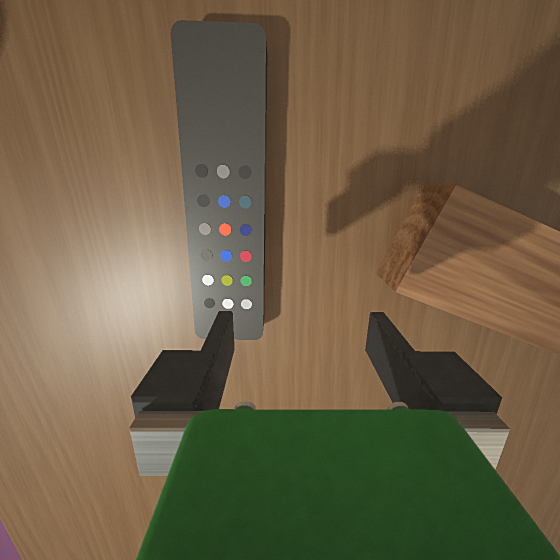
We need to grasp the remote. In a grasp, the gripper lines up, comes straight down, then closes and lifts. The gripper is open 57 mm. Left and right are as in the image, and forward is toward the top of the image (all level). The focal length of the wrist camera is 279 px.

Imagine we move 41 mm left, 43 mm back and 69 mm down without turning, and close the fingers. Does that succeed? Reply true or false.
true

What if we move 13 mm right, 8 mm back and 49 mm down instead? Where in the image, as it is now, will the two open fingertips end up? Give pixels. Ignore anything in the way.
(268, 301) and (362, 302)

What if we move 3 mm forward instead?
(233, 324) and (366, 325)
